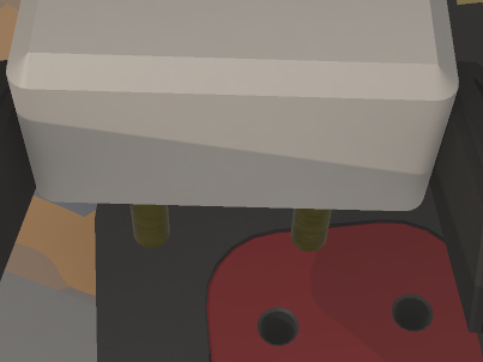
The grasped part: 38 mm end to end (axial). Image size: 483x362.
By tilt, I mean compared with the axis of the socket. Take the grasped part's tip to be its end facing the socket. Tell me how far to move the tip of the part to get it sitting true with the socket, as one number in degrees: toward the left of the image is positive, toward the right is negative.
-2°
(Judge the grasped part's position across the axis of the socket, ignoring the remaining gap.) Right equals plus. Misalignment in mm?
-15.7 mm
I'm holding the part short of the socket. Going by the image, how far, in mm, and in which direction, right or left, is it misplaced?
15.7 mm, left
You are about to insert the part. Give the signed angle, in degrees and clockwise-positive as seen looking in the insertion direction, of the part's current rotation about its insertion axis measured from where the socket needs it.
+7°
